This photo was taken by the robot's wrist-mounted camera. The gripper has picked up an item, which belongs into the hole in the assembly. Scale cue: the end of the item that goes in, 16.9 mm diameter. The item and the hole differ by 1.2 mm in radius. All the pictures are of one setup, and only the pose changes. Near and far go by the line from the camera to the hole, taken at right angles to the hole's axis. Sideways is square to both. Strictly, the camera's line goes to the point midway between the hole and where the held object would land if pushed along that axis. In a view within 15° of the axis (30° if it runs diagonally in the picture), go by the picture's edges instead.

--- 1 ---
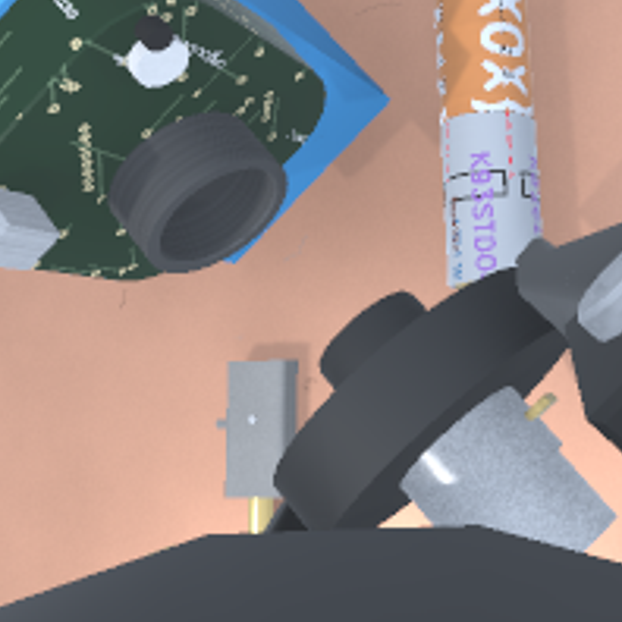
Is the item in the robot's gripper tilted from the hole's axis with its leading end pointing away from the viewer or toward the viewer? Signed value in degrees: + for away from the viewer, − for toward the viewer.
-2
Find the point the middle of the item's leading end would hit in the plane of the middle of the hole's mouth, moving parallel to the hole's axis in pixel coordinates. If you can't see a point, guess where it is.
x=246, y=189

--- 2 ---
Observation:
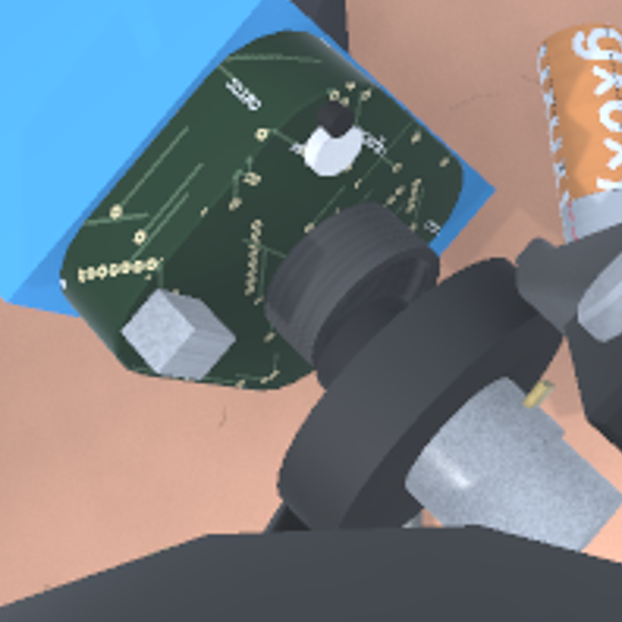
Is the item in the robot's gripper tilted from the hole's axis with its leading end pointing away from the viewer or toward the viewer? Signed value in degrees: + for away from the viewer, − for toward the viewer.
-4
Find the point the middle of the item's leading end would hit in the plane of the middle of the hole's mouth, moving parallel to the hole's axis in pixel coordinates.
x=356, y=334

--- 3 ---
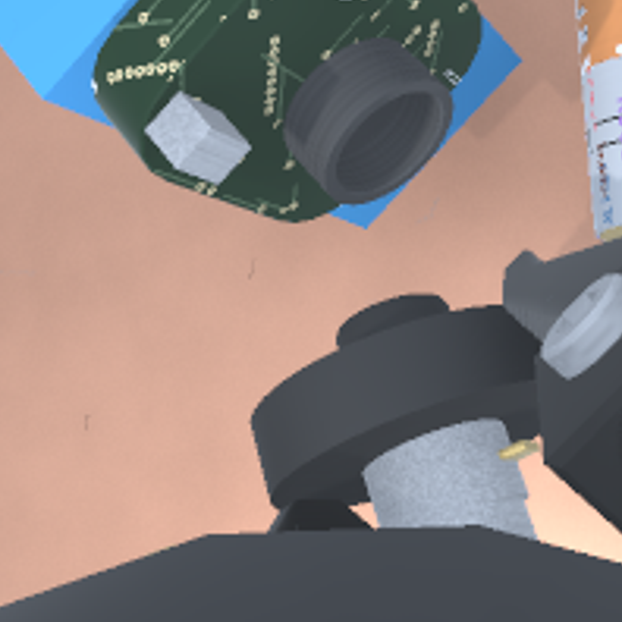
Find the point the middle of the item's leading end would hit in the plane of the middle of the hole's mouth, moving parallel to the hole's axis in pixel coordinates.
x=312, y=229

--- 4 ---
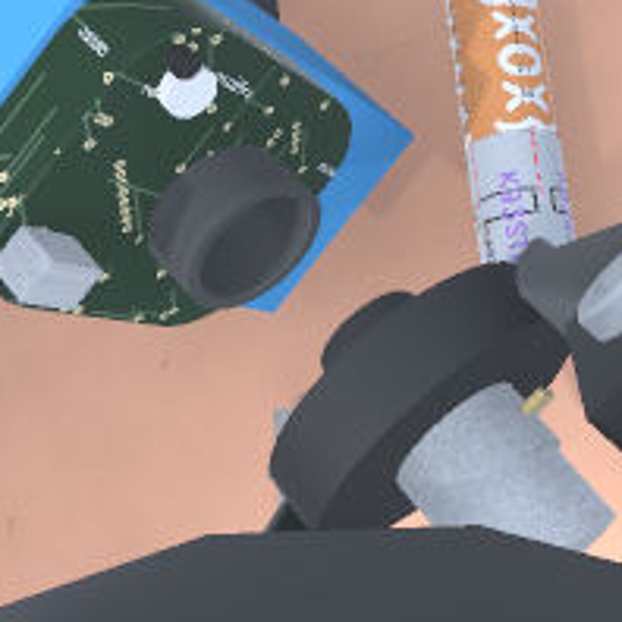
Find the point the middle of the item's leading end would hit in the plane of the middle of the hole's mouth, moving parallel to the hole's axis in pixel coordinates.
x=271, y=235

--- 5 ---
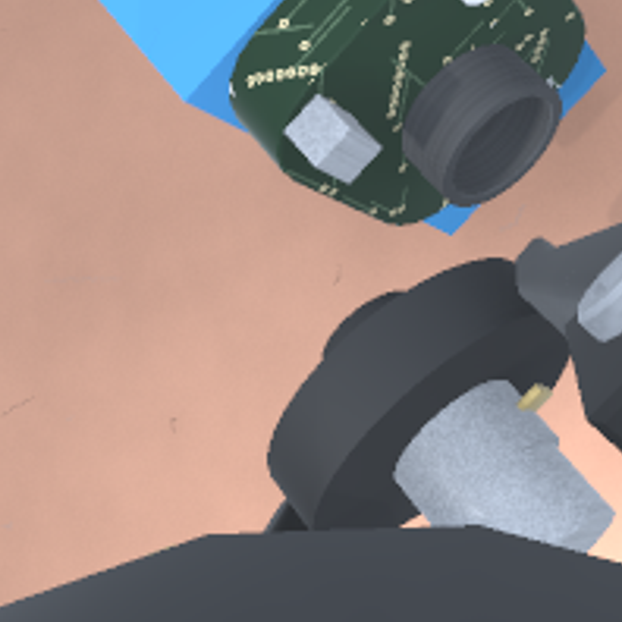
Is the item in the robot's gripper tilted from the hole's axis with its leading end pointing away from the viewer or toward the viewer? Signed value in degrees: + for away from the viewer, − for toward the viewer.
2
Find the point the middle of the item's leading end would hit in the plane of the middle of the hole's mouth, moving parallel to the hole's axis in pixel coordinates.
x=333, y=288

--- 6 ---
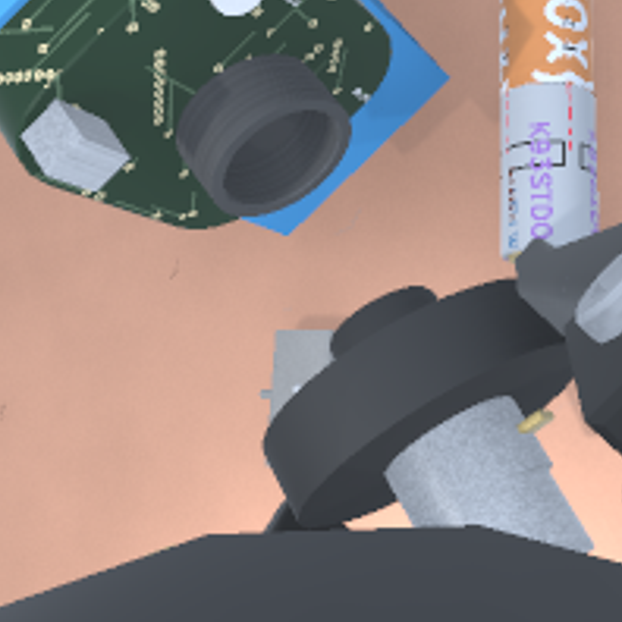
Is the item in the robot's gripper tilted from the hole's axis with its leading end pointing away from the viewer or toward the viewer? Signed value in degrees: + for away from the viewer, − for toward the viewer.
-1
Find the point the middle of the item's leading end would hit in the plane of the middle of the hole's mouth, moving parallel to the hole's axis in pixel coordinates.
x=275, y=181

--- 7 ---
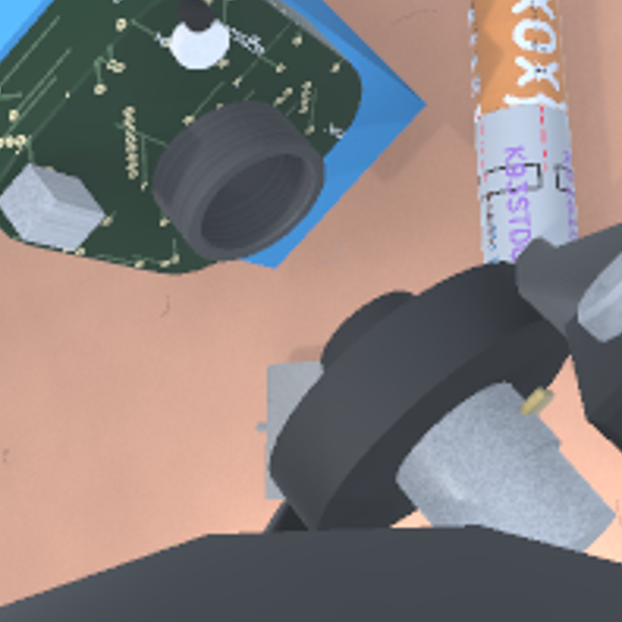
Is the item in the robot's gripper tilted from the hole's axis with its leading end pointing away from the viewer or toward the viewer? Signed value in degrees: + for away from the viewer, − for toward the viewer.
0
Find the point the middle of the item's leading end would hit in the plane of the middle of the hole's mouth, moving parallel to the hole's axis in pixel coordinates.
x=260, y=204
